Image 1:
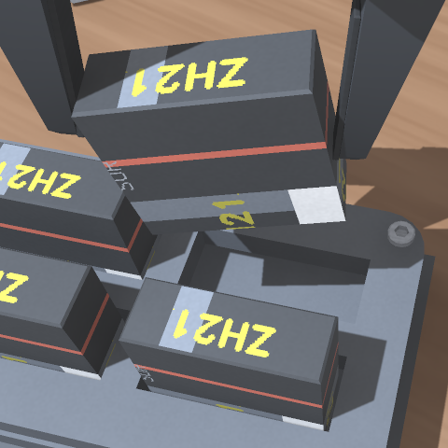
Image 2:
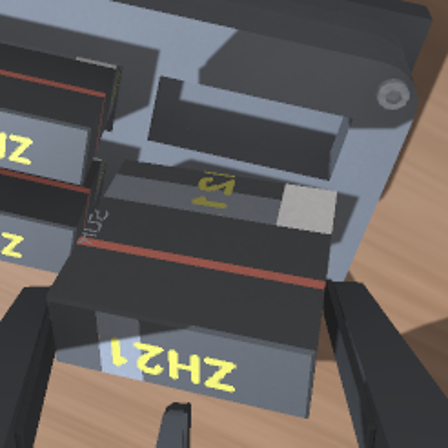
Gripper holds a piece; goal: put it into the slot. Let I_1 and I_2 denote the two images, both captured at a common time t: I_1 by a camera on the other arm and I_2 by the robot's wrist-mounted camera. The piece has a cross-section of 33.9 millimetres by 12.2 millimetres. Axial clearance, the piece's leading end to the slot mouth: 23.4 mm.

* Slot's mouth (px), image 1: (274, 273)
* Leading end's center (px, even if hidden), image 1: (250, 200)
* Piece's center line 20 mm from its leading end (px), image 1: (216, 123)
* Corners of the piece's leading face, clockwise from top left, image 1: (165, 182), (344, 167), (343, 220), (156, 233)
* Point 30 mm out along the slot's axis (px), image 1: (260, 182)
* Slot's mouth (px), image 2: (247, 129)
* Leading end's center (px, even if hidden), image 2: (227, 203)
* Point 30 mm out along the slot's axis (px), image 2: (240, 238)
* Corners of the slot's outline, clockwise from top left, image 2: (160, 75), (352, 118), (329, 181), (147, 140)
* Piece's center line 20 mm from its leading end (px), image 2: (196, 295)
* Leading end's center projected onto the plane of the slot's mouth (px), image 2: (234, 124)
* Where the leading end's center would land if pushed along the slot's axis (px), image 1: (263, 268)
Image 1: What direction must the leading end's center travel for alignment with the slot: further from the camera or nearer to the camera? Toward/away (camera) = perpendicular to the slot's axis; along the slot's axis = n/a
Nearer
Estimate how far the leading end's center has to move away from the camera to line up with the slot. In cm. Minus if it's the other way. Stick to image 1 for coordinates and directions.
-0.16
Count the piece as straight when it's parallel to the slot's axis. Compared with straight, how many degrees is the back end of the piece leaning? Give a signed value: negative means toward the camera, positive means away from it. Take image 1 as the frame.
+2°
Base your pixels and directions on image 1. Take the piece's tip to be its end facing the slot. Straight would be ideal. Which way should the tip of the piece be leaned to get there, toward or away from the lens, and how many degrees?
Away from the lens, 2°
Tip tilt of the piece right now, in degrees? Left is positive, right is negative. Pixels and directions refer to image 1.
-9°
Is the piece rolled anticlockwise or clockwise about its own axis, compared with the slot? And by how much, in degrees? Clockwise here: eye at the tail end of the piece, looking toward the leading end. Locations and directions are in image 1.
12° anticlockwise
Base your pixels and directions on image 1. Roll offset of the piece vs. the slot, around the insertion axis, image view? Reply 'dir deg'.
ccw 12
